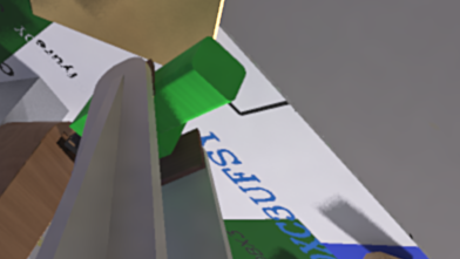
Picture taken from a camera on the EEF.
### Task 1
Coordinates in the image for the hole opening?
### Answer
[69, 147]
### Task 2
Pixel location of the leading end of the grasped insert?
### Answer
[74, 149]
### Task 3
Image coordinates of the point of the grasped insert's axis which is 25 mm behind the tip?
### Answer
[104, 132]
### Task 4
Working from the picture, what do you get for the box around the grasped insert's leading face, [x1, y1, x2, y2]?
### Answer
[64, 139, 84, 158]
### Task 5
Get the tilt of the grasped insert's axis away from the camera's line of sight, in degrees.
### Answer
25
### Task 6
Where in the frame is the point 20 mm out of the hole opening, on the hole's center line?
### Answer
[105, 149]
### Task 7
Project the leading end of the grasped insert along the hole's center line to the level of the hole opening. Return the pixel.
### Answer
[72, 148]
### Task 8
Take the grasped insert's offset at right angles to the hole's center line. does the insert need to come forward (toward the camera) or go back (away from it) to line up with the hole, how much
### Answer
forward, 1.5 mm
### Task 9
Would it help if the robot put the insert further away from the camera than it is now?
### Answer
No
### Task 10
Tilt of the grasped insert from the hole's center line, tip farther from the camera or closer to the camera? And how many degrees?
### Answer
17° farther
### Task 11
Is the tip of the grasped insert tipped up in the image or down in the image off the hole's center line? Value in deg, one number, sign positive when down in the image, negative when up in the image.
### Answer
13
